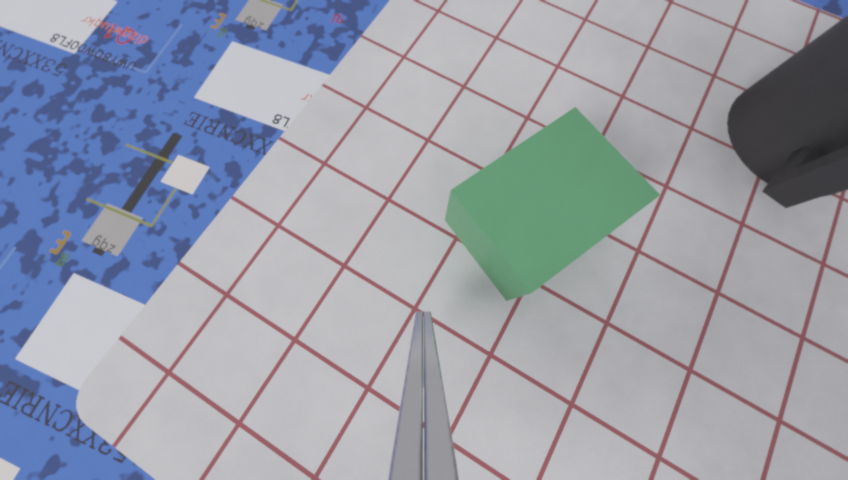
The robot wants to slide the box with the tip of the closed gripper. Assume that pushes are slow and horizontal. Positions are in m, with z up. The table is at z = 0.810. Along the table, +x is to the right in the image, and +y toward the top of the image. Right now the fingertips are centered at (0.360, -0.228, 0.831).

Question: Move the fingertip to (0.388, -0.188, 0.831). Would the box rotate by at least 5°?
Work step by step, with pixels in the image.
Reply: The push goes from (423, 322) to (485, 228).
In the image, it goes mostly up.
The center of mass is at (539, 209).
The push's line passes left of the center of mass.
Pushing up, left of the center of mass, turns it clockwise.
Answer: Yes
